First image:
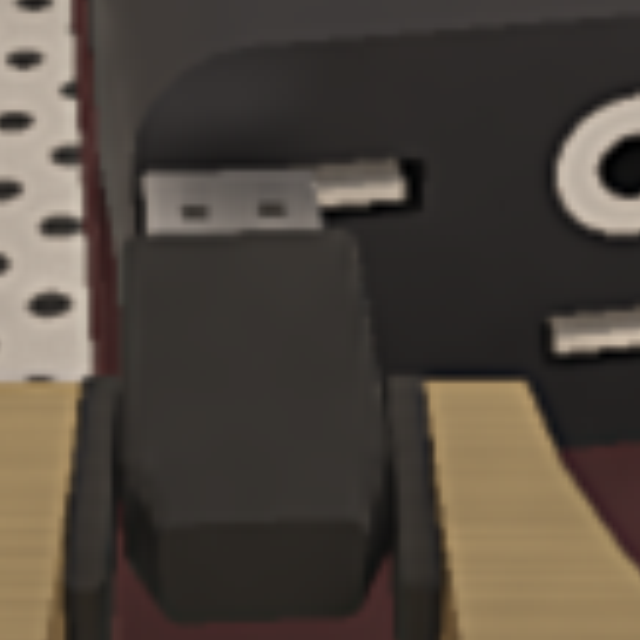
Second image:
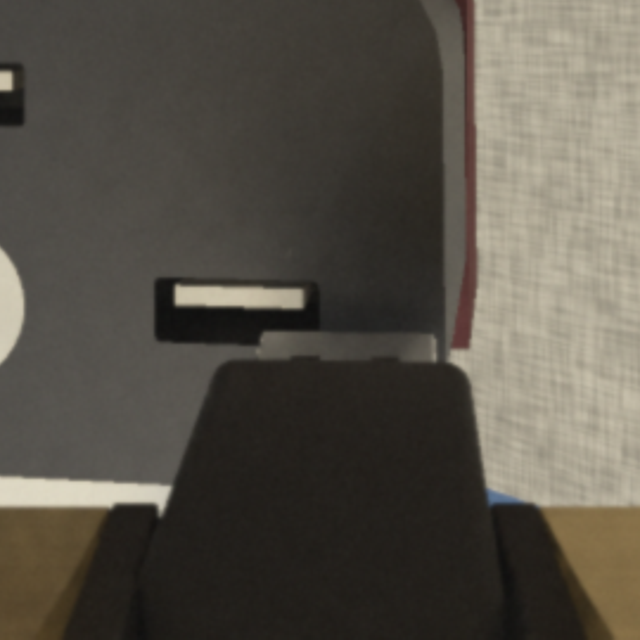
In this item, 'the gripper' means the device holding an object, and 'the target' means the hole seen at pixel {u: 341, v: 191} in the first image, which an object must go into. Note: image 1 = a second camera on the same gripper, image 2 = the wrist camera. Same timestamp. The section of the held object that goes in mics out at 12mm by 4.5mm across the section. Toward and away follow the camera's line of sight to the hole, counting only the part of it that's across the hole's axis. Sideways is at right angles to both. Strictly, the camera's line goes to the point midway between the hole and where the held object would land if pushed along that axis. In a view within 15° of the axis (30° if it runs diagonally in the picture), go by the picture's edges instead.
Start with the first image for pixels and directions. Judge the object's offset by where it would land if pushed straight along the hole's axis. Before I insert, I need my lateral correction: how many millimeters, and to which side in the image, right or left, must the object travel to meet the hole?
7.8 mm, right
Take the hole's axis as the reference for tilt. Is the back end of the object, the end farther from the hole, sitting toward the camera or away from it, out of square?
Toward the camera
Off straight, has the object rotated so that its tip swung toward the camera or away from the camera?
Away from the camera
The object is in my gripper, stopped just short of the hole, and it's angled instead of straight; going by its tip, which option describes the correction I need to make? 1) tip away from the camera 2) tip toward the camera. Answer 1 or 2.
2
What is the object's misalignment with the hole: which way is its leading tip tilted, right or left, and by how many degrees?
Right, 4 degrees
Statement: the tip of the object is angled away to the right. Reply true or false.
true
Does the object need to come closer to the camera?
No.
